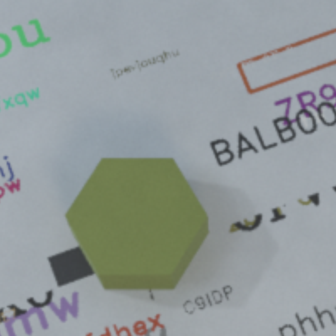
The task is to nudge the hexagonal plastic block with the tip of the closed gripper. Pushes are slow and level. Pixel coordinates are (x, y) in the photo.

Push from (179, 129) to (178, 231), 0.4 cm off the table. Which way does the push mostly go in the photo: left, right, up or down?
down

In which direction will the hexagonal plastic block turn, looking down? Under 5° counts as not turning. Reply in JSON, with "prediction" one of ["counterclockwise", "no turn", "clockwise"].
{"prediction": "clockwise"}
